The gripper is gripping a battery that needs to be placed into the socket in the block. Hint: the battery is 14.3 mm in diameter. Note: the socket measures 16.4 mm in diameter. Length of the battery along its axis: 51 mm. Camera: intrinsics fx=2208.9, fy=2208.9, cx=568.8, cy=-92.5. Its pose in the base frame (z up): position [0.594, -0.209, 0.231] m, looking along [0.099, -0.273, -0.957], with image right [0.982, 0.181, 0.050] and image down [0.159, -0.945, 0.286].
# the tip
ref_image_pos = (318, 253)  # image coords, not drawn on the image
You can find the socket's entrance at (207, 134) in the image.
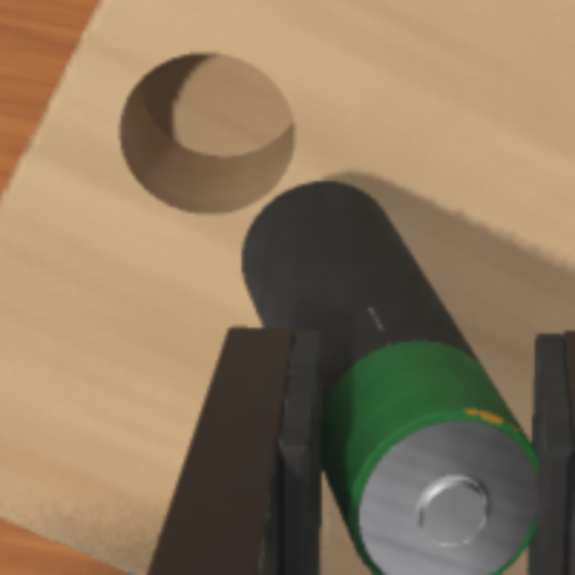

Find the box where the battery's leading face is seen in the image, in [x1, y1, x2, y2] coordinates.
[240, 179, 394, 327]
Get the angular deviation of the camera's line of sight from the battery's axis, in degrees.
23 degrees
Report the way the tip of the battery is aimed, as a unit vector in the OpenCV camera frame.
[-0.29, -0.21, 0.93]
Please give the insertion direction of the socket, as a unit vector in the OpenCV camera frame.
[-0.05, -0.29, 0.96]
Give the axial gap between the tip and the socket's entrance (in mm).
9 mm
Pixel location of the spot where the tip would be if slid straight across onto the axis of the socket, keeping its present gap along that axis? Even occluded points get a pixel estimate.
(197, 172)
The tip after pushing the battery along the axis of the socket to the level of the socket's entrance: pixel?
(323, 213)
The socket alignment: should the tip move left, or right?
left
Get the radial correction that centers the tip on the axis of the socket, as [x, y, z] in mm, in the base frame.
[-11.9, 6.2, 0.0]
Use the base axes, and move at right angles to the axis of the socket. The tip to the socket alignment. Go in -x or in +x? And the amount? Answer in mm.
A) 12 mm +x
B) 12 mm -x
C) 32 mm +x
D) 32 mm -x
B
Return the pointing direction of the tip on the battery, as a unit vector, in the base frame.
[-0.23, -0.11, -0.97]
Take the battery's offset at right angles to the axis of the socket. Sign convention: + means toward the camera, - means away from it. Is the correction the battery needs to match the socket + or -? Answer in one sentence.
The correction is +.
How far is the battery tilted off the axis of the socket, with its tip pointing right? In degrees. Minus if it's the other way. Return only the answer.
-13
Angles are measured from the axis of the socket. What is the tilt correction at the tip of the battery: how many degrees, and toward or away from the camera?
7° toward the camera
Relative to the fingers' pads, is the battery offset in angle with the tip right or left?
left
